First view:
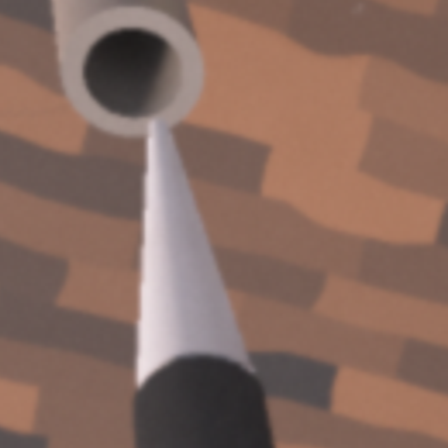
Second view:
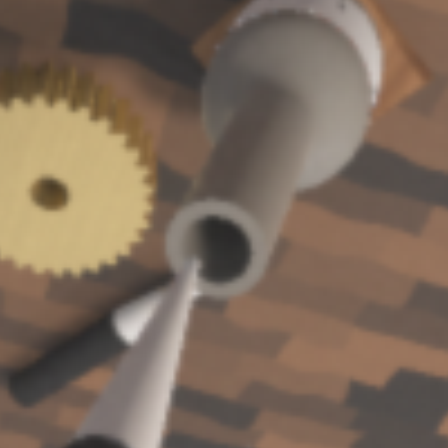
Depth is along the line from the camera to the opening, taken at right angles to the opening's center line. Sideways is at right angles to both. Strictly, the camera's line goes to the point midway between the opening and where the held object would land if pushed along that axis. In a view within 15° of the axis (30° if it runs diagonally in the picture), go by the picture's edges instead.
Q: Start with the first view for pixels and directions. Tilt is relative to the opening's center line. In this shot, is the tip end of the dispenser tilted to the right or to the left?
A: It's tilted to the right.
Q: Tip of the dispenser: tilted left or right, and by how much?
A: Right by 2°
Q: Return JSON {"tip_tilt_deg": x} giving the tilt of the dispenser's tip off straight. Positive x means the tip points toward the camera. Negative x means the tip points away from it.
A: {"tip_tilt_deg": -2}
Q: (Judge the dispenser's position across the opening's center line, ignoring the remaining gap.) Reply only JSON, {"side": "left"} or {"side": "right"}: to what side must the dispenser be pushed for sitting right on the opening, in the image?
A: {"side": "left"}
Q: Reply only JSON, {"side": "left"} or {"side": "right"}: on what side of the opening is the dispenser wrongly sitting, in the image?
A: {"side": "right"}
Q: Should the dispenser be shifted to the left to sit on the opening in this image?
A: Yes
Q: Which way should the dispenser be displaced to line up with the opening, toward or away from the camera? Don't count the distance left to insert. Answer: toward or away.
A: toward
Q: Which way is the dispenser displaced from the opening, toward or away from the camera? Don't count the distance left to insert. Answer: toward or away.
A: away
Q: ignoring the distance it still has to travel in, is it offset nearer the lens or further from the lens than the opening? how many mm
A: further from the lens, 1.9 mm
